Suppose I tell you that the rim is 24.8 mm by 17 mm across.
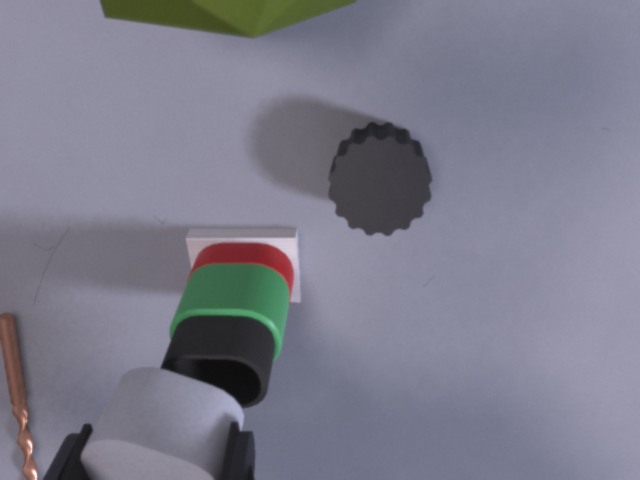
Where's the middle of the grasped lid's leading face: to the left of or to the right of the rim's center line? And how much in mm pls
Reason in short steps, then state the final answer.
Leading end at (181,404), rim at (213,382)
Gap along the axis ≈ 6.6 mm
Pushed straight on, it lands at (188,382)
Its miss has a component of 24.0 px left
Scale that way ≈ 4.45 px/mm
Offset = 24.0 / 4.45 = 5.4 mm
So: Left, 5.4 mm

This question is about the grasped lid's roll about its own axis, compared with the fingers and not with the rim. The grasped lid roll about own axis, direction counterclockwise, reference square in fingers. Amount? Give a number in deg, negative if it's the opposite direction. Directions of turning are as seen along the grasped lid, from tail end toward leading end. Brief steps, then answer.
Across its leading end, its midline runs from (118,383) to (242,424)
Square in the fingers, that would run from (120,398) to (243,410)
So it's rolled about 21° clockwise
So: -21

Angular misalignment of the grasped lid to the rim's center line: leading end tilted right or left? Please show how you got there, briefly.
Leading end at (181,404)
10 mm back along its center line: (165,443)
If it were straight, that would be at (168,441)
The difference has a component of 3.2 px left
At about 4.9 px/mm, that's 3.2 / 4.9 = 0.7 mm
Its tail end leans asin(0.7 / 10) = 4° that way, so its leading end points right
So: Right

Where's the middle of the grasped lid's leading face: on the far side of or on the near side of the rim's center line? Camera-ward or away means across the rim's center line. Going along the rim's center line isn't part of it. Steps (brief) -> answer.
Leading end at (181,404), rim at (213,382)
Gap along the axis ≈ 6.6 mm
Pushed straight on, it lands at (188,382)
Its miss has a component of 5.9 px to the far side
Scale that way ≈ 3.02 px/mm
Offset = 5.9 / 3.02 = 2.0 mm
So: Far side

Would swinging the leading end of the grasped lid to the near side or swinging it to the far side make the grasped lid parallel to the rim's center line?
Far side

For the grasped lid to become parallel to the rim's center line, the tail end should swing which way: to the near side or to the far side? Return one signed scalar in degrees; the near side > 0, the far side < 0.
5

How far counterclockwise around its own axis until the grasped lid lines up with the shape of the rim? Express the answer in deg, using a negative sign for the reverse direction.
21

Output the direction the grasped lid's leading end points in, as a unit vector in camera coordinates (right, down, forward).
[0.16, -0.60, 0.78]

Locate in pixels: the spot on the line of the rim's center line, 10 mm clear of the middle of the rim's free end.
(203,417)
